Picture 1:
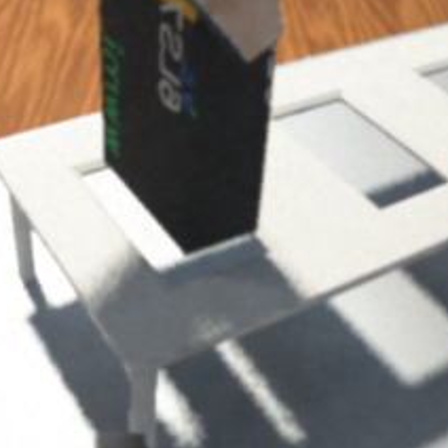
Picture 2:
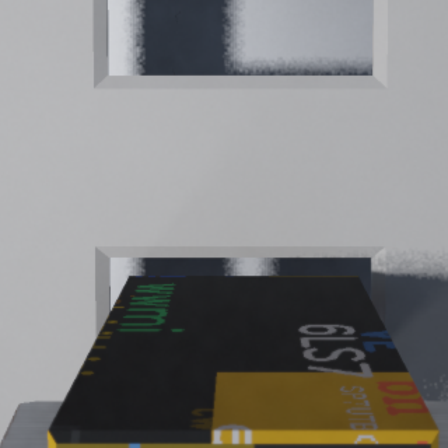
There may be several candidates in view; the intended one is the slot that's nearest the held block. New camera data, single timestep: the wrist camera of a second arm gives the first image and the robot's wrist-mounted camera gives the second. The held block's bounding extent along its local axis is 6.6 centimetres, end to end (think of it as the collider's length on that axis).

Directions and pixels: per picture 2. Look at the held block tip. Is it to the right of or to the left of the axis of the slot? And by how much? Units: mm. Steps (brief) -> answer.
Tip at [243, 327], slot at [240, 330]
Gap along the axis ≈ 2.1 mm
Pushed straight in, it lands at [243, 323]
Its miss has a component of 3.2 px right
Scale that way ≈ 6.35 px/mm
Offset = 3.2 / 6.35 = 0.5 mm
Final answer: 0.5 mm right
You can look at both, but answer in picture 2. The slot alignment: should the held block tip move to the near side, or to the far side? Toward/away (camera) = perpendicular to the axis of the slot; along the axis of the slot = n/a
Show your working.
Picture 2: tip at [243, 327], slot at [240, 330]
Picture 1: tip at [176, 197], slot at [170, 205]
Let g be the gap along the axis, d the offset away from picture 2's camera, and s the offset to the right in picture 2
s ≈ 0.5 mm
In picture 2 it looks -0.5 mm out along the axis: 0.27 g + 0.96 d - 0.01 s = -0.5
In picture 1 it looks 1.7 mm out along the axis: 0.79 g - 0.31 d - 0.53 s = 1.7
Solving: g = 2.1 mm, d = -1.1 mm
Final answer: Far side
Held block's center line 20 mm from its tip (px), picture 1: [179, 114]
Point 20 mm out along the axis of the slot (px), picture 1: [172, 123]
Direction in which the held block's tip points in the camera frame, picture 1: [0.07, 0.80, 0.60]
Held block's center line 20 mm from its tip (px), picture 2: [243, 366]
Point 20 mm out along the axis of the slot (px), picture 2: [240, 370]
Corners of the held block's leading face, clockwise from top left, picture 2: [135, 280], [352, 280], [351, 373], [135, 373]
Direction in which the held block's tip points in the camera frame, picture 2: [0.00, -0.05, 1.00]
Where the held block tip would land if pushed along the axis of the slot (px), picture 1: [176, 205]
